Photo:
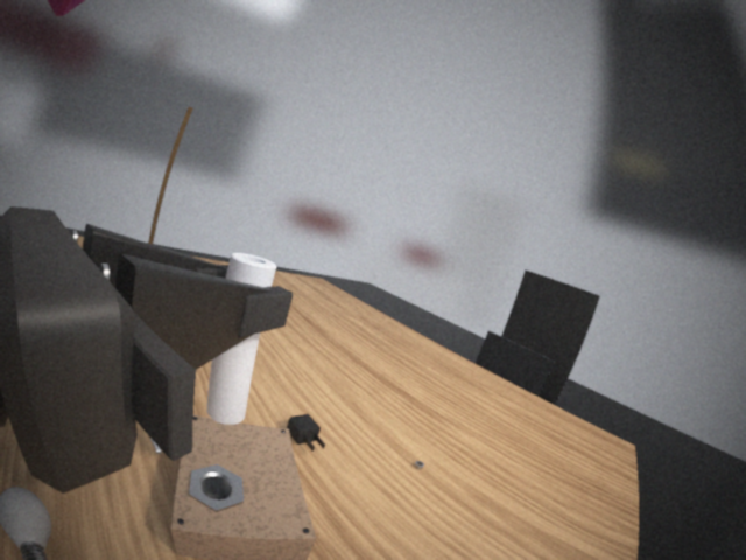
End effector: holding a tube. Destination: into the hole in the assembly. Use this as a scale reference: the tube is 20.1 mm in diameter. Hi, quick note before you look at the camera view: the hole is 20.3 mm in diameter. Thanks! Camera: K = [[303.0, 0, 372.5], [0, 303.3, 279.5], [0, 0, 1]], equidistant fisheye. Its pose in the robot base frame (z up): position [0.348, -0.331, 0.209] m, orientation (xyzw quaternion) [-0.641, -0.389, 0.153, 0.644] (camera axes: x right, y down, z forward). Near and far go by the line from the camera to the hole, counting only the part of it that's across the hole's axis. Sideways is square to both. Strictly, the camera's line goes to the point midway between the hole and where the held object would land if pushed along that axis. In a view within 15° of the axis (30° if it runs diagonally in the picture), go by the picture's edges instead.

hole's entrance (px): (216, 485)
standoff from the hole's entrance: 67 mm
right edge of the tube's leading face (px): (245, 414)
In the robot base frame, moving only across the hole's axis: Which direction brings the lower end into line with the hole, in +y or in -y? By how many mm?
1 mm -y
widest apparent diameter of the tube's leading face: 39 px
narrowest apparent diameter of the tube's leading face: 24 px
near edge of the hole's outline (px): (216, 498)
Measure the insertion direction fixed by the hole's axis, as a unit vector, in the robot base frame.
[0.00, 0.00, -1.00]
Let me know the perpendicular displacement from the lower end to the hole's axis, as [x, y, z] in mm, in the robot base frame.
[-4.3, -0.6, 0.0]
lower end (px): (225, 411)
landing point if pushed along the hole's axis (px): (219, 490)
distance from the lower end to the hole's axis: 4 mm
